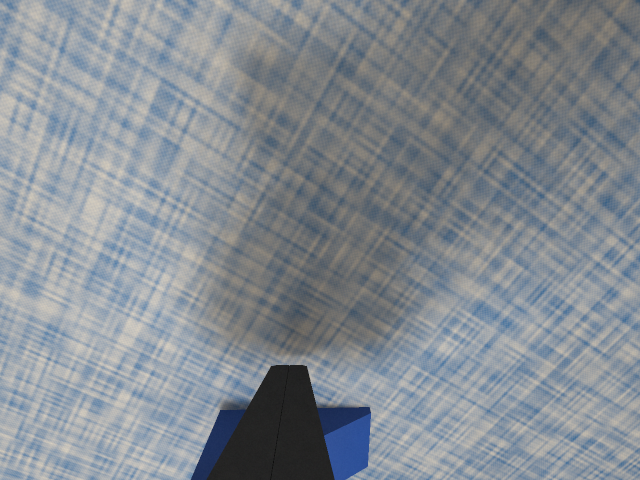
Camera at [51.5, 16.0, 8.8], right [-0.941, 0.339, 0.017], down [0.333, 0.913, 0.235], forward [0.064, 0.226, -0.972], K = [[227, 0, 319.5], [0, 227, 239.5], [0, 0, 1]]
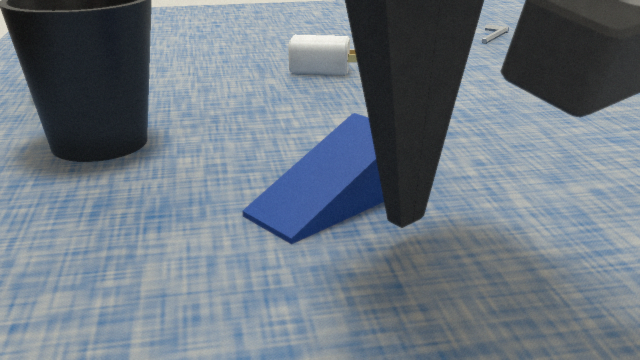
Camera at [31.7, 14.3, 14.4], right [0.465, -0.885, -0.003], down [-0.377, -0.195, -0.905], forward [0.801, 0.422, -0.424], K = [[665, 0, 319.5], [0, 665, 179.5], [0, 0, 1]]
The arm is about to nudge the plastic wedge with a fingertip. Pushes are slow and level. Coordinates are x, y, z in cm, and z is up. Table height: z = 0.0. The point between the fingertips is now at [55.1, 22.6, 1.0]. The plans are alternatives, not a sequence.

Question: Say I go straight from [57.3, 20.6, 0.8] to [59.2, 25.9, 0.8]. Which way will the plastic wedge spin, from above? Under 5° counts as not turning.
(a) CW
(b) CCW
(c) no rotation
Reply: b

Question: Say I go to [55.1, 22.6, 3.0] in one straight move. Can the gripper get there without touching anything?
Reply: Yes.

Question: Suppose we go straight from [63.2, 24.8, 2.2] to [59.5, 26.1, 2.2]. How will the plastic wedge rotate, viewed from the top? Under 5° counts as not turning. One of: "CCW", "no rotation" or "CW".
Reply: no rotation

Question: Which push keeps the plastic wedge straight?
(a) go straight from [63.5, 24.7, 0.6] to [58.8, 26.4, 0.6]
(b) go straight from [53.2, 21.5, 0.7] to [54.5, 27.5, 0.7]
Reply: (a)

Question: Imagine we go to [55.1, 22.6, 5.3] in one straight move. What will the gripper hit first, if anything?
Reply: Nothing

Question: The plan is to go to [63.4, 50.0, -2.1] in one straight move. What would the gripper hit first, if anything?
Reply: The plastic wedge

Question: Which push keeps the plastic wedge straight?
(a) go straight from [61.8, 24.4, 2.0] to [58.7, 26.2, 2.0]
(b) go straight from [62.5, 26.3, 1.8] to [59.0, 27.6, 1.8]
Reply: (a)
